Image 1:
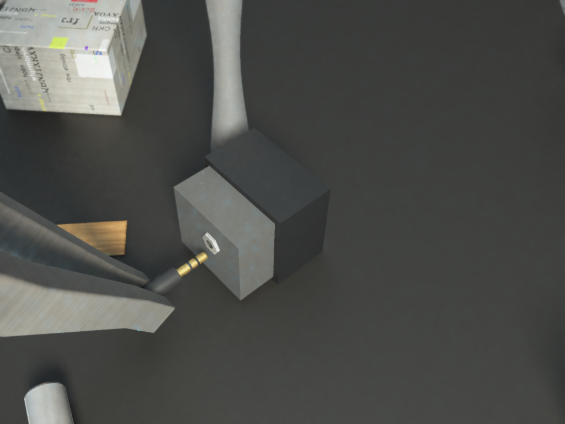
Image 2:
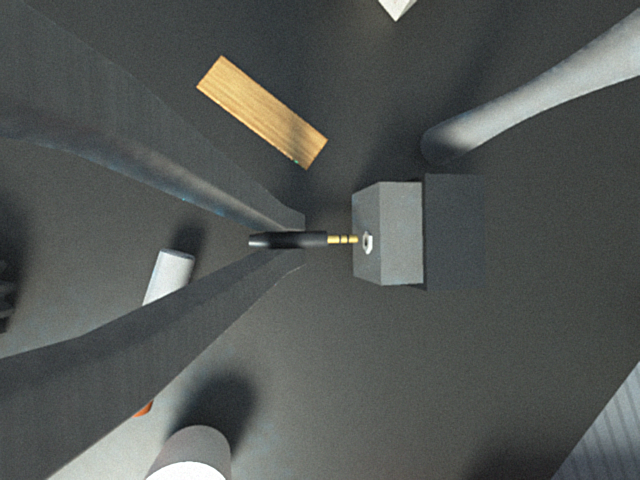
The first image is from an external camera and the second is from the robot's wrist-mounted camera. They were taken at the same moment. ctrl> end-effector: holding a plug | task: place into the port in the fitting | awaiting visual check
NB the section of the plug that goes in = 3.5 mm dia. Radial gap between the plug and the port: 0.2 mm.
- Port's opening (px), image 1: [209, 244]
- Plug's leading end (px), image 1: [205, 254]
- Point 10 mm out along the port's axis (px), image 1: [188, 258]
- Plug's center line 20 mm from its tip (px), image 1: [163, 283]
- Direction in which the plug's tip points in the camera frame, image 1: [0.74, -0.51, 0.44]
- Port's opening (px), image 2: [365, 241]
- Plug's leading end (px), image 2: [357, 238]
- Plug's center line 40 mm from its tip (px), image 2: [264, 240]
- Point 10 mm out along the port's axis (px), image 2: [342, 242]
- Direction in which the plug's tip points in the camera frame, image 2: [0.98, -0.03, 0.21]
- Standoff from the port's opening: 0.12 cm
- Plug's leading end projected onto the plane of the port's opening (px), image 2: [360, 238]
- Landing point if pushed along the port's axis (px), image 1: [208, 253]
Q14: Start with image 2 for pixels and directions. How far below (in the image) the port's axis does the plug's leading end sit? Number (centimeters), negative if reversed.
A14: -0.16
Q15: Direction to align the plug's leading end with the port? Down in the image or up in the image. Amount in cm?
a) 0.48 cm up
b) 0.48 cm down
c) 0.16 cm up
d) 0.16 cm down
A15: d
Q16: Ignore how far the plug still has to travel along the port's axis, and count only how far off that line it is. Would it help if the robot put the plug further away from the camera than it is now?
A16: No
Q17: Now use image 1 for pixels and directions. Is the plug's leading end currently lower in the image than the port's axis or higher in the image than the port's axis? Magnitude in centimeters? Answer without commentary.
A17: Lower, 0.25 cm
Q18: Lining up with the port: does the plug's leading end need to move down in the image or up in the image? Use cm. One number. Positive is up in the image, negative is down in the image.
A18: 0.25
